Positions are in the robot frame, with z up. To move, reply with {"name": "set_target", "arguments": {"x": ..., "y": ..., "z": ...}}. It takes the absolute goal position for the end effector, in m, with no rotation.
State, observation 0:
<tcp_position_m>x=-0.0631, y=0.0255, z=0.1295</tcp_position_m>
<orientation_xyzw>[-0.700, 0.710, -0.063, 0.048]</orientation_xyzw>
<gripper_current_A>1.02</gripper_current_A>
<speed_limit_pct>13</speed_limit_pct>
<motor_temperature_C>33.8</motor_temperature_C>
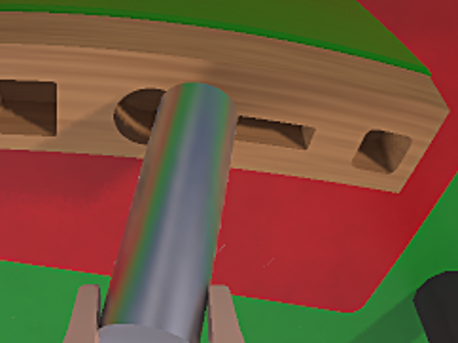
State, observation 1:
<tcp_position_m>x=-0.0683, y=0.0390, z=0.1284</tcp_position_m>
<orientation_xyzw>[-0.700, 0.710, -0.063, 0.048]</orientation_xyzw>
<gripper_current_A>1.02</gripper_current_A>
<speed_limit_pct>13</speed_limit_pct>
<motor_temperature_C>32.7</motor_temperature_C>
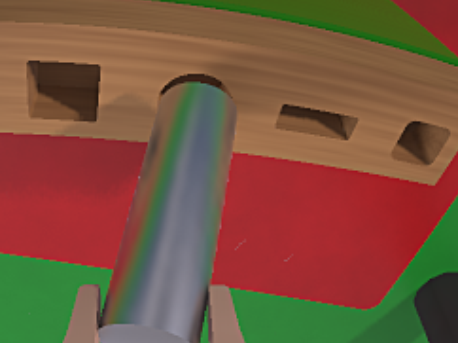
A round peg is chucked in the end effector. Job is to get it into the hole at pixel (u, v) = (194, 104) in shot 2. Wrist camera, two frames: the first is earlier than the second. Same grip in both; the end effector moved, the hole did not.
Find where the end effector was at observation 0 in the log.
x=-0.0631, y=0.0255, z=0.1295
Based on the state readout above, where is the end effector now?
x=-0.0683, y=0.0390, z=0.1284
